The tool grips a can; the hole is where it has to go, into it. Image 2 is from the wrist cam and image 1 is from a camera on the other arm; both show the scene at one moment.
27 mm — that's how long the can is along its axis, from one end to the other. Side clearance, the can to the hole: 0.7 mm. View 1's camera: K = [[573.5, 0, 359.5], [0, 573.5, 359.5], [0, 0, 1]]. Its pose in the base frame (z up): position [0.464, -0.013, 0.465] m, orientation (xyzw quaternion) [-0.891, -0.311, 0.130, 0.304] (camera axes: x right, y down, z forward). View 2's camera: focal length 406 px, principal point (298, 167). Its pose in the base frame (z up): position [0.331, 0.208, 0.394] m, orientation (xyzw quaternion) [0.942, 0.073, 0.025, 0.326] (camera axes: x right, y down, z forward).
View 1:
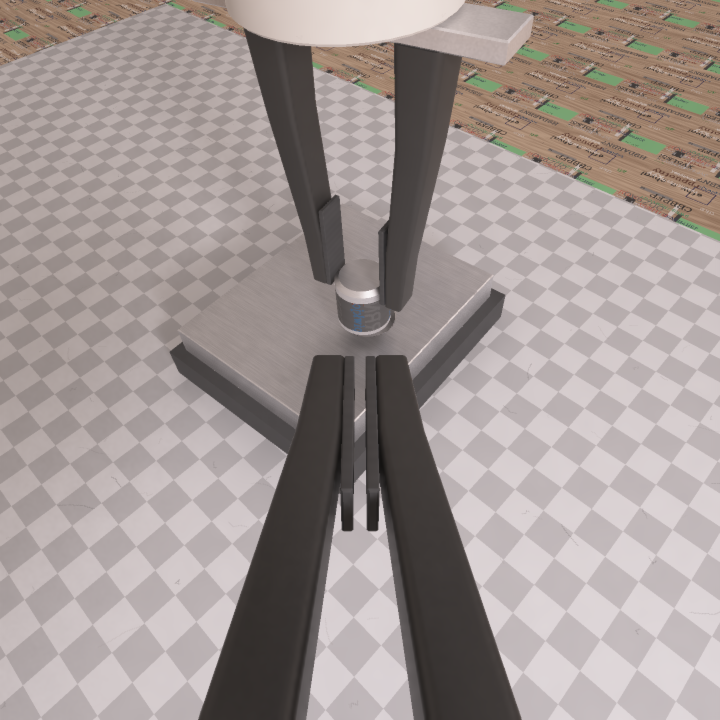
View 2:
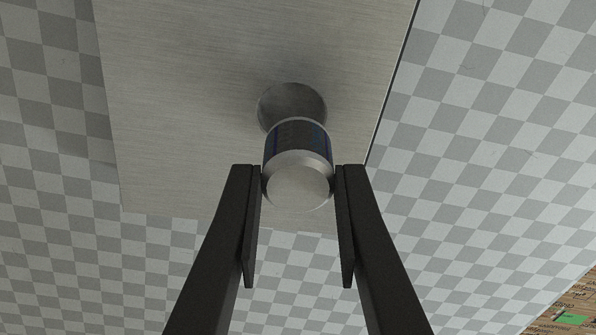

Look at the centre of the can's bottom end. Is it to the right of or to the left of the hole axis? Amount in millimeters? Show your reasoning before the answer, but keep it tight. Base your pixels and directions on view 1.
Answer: Leading end at (364, 318), hole at (368, 315)
Gap along the axis ≈ 6.7 mm
Pushed straight in, it lands at (365, 327)
Its miss has a component of 4.1 px left
Scale that way ≈ 2.1 px/mm
Offset = 4.1 / 2.1 = 2.0 mm
=> left, 2.0 mm
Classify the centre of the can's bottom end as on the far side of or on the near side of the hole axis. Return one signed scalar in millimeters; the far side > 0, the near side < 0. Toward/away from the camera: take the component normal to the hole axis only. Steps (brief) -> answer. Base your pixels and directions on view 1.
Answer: View 1: leading end at (364, 318), hole at (368, 315)
View 2: leading end at (298, 141), hole at (291, 114)
Let g be the gap along the axis, d the offset away from view 1's camera, and s the offset to the right in view 1
s ≈ -1.9 mm
In view 1 it looks -1.2 mm out along the axis: 0.68 g + 0.73 d = -1.2
In view 2 it looks 10.0 mm out along the axis: 0.51 g - 0.71 d - 0.48 s = 10.0
Solving: g = 6.8 mm, d = -7.9 mm
=> -7.9
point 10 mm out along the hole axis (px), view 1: (367, 300)
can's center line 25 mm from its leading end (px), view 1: (362, 278)
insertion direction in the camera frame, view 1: [0.04, 0.62, 0.78]
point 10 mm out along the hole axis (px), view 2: (290, 129)
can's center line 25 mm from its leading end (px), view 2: (298, 185)
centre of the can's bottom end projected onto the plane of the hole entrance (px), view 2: (298, 131)
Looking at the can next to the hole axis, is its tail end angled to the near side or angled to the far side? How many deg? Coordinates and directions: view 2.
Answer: 0 deg
